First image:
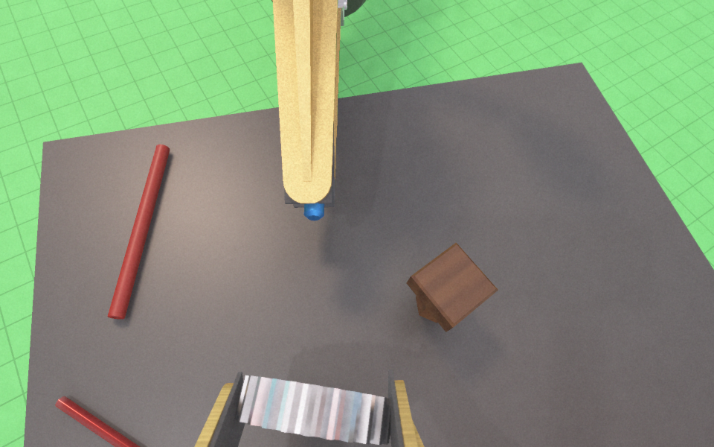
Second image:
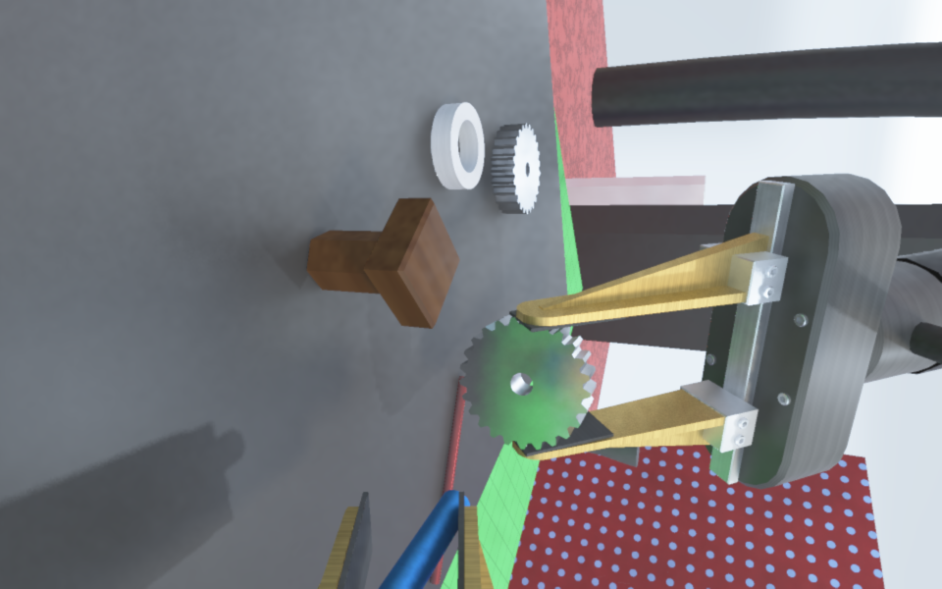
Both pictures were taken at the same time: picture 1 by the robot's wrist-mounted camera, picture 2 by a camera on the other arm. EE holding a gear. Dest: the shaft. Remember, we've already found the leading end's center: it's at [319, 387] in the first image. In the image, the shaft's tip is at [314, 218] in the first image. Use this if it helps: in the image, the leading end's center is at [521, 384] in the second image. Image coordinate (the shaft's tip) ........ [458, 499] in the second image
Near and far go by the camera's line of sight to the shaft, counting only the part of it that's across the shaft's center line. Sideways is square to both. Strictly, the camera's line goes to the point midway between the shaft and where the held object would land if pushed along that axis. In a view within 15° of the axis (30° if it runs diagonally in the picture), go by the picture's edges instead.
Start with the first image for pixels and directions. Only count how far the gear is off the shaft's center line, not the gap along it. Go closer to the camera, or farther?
Closer.
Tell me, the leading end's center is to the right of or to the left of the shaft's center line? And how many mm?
Right, 3 mm
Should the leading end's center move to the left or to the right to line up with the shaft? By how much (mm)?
Left, 3 mm
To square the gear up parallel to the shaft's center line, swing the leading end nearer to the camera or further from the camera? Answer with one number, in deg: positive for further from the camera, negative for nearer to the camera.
1
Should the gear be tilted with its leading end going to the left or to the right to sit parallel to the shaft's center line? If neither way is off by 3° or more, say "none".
Left
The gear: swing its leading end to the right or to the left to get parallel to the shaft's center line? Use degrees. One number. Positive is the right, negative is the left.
-9
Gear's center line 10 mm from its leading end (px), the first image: [313, 421]
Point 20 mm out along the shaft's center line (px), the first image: [312, 268]
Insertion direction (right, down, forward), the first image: [-0.02, -0.91, 0.41]
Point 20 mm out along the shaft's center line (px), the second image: [486, 455]
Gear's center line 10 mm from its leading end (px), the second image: [529, 376]
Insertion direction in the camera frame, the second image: [-0.38, 0.29, -0.88]
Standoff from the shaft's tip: 60 mm
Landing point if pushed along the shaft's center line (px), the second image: [451, 486]
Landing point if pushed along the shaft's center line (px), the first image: [322, 220]
